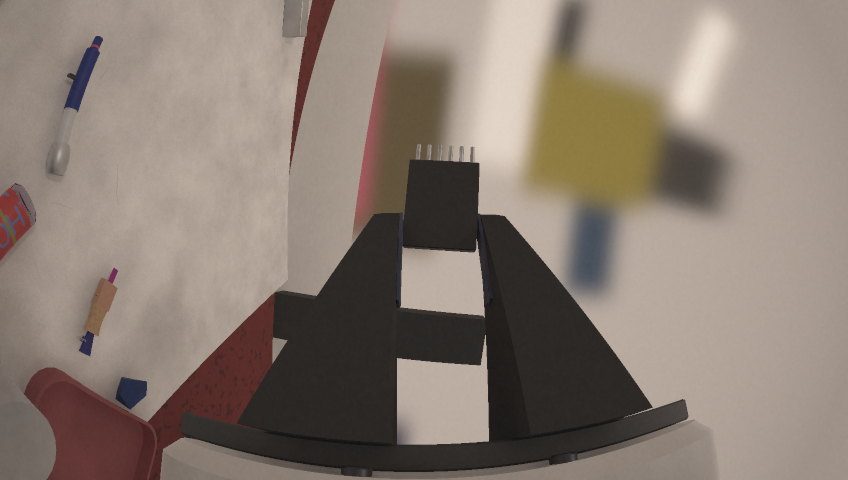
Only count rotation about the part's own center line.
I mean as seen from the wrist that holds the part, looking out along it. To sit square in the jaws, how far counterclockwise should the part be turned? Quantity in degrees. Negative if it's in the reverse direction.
-6

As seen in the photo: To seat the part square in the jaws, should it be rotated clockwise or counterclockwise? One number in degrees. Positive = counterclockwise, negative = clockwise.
-6

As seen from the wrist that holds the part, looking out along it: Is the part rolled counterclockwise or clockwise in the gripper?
Counterclockwise

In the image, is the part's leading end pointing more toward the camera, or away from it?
Away

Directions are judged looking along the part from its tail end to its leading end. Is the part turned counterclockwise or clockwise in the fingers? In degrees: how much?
6° counterclockwise
